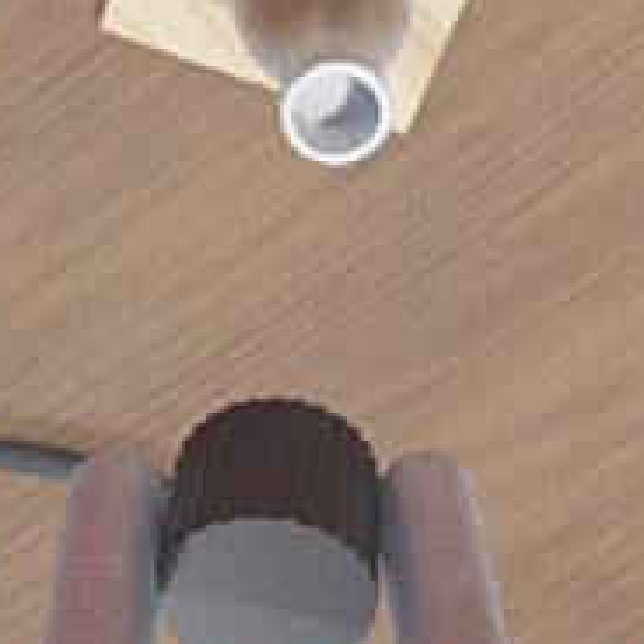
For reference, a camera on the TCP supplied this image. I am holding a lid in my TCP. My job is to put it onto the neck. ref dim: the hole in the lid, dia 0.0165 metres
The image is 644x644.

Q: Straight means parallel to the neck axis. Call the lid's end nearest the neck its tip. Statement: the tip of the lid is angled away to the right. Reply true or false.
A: true
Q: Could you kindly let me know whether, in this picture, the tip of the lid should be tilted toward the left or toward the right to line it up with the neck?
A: The tip should be tilted toward the left.
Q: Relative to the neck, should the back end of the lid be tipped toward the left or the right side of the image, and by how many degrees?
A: Toward the right side, 4 degrees
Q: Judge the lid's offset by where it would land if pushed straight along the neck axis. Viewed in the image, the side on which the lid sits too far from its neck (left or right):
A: Left
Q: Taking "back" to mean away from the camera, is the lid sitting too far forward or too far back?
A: too far back
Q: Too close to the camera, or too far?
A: Too far.
